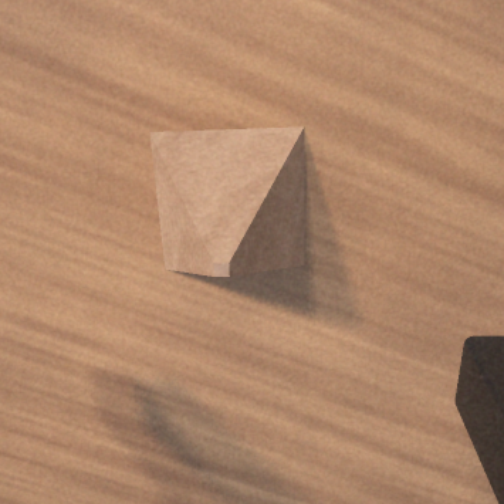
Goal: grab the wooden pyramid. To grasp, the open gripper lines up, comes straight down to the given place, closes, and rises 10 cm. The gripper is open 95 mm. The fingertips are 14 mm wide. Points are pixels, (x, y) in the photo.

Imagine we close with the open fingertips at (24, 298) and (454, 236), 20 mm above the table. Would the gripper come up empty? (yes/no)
no
